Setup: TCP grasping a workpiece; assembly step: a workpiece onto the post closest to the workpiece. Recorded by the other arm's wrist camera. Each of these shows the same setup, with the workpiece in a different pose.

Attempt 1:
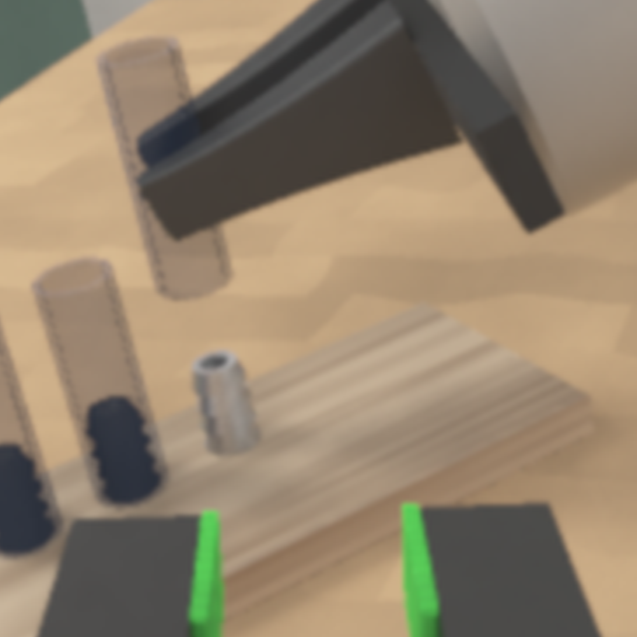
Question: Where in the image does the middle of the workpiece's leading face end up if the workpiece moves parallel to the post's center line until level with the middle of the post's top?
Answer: (214, 362)
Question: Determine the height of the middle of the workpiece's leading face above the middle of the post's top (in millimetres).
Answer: 16.5 mm

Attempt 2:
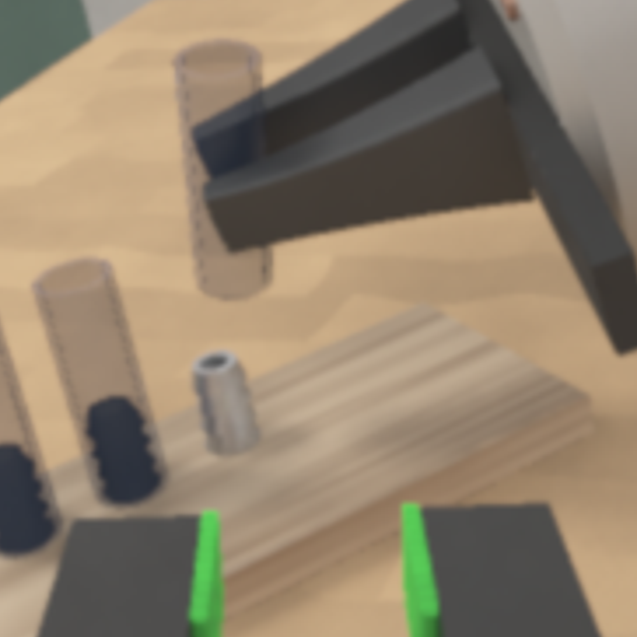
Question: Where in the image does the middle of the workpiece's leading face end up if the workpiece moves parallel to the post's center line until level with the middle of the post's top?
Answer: (252, 354)
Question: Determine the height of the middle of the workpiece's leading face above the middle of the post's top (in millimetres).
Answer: 15.8 mm

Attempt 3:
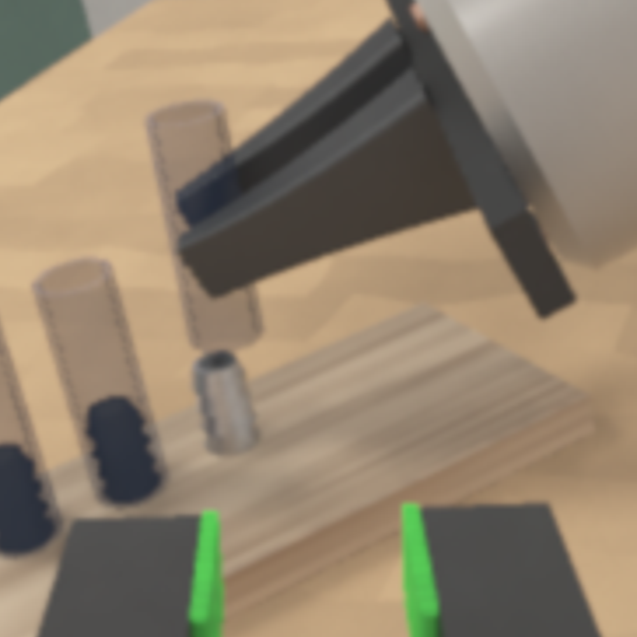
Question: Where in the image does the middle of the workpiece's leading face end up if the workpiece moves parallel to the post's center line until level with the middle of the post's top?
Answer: (229, 347)
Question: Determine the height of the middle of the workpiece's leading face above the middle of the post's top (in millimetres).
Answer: 2.3 mm

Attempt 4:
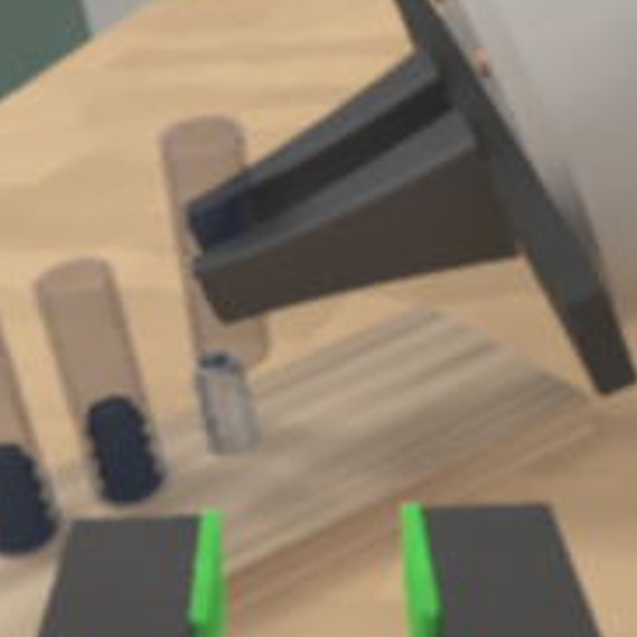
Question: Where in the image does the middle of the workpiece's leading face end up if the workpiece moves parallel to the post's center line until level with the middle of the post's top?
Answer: (236, 368)
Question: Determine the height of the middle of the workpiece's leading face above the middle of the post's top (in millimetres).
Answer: 3.3 mm

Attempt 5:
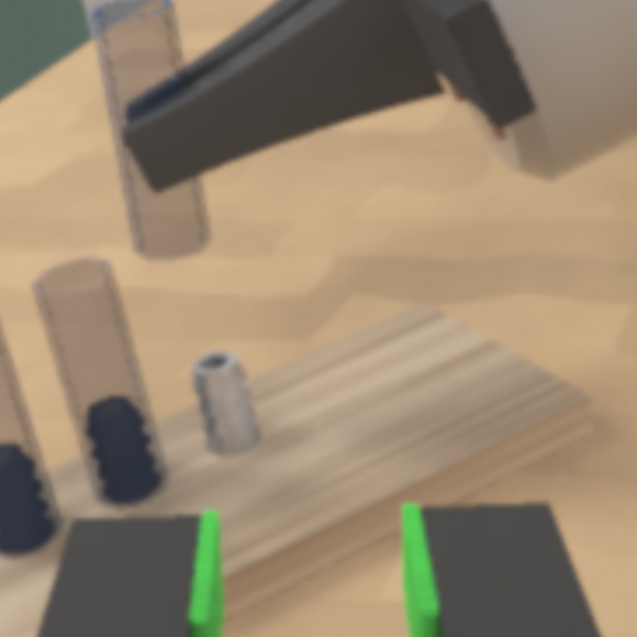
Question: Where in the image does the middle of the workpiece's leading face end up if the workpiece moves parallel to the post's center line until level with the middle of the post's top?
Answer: (199, 353)
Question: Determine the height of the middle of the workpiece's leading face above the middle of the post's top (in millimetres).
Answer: 22.6 mm
